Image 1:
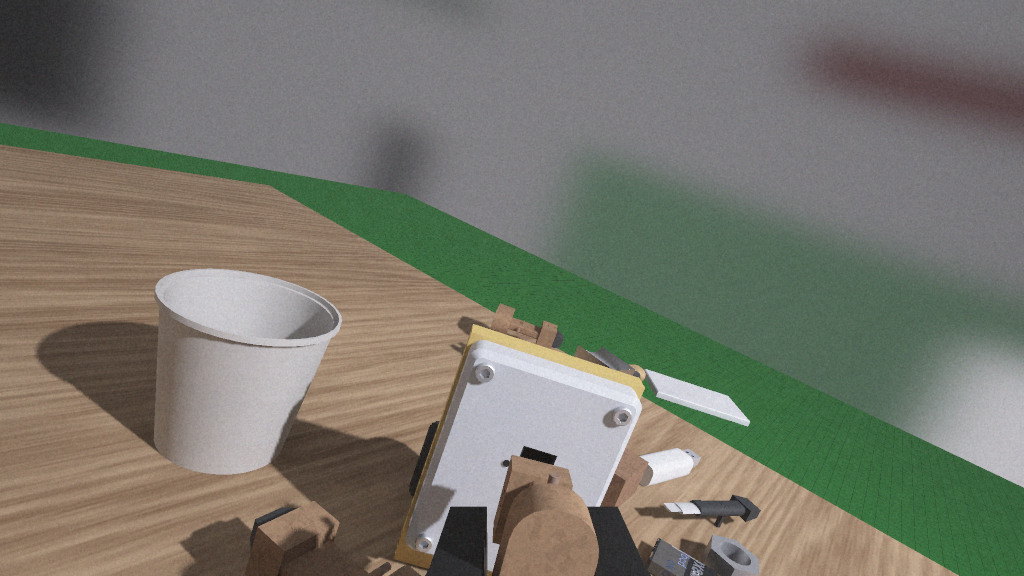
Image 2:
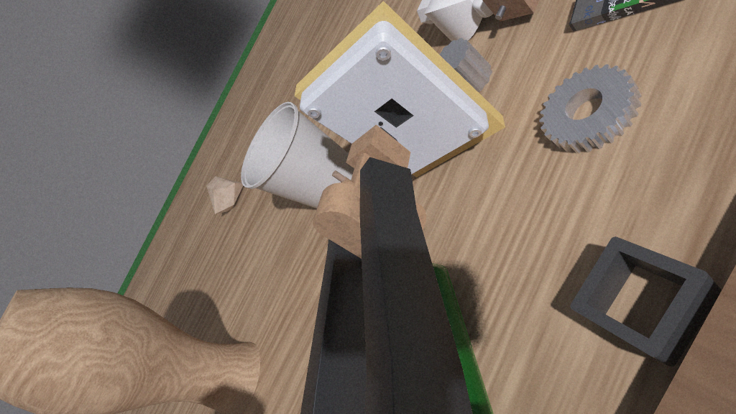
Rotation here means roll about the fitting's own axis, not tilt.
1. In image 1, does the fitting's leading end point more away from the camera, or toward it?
away
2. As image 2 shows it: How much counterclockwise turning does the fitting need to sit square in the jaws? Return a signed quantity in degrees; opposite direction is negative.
15
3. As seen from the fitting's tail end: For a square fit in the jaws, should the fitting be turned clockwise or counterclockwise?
counterclockwise
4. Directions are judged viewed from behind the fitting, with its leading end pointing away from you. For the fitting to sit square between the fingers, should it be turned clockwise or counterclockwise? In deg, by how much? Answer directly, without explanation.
counterclockwise, 15 deg
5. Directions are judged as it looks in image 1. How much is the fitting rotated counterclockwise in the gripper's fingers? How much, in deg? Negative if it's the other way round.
-15
